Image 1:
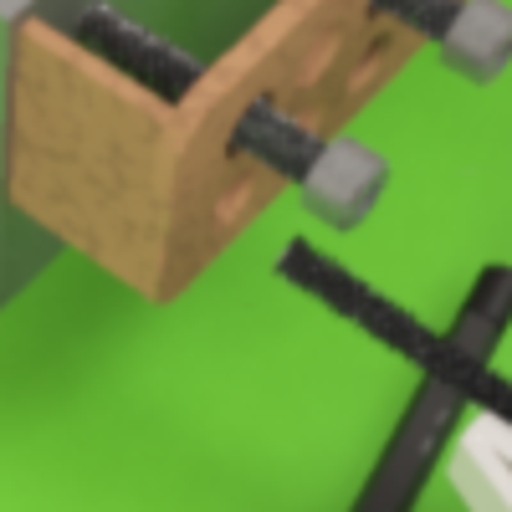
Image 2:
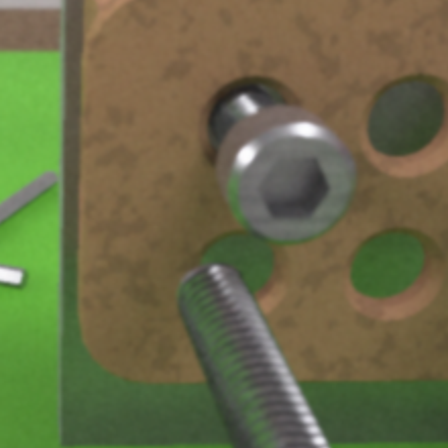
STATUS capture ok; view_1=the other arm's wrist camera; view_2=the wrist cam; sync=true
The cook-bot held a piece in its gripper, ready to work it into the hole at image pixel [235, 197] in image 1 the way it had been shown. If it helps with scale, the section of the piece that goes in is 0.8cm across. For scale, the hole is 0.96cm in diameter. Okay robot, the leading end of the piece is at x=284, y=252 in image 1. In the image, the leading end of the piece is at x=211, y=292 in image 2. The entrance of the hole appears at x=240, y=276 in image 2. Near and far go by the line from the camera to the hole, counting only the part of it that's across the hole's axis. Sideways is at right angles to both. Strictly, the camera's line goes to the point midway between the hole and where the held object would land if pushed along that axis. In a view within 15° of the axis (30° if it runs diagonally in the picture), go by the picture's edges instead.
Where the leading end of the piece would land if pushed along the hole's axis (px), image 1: x=215, y=206
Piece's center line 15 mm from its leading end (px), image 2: x=247, y=374
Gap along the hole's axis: 13 mm
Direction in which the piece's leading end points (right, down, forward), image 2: [-0.08, -0.51, 0.86]
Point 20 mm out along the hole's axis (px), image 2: x=277, y=353
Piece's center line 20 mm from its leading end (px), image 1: x=400, y=330
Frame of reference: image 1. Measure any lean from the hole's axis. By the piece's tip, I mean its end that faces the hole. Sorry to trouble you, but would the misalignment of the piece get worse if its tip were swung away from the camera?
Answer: No
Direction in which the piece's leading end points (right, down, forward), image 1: [-0.78, -0.56, 0.27]
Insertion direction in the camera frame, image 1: [-0.74, -0.53, 0.42]
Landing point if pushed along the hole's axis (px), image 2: x=192, y=247
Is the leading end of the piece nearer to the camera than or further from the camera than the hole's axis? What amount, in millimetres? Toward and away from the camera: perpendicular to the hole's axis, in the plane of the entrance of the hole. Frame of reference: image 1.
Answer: Nearer, 6 mm
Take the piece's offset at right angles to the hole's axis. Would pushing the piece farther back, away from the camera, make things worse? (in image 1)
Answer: No
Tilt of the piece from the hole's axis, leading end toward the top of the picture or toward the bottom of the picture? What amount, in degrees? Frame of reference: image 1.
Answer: Up, 1 deg
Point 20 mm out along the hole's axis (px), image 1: x=343, y=269
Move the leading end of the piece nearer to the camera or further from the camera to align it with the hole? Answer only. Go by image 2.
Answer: Further
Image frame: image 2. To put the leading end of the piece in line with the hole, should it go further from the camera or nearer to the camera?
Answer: Further
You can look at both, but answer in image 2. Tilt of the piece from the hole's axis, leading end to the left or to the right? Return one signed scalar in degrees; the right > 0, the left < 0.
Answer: -1
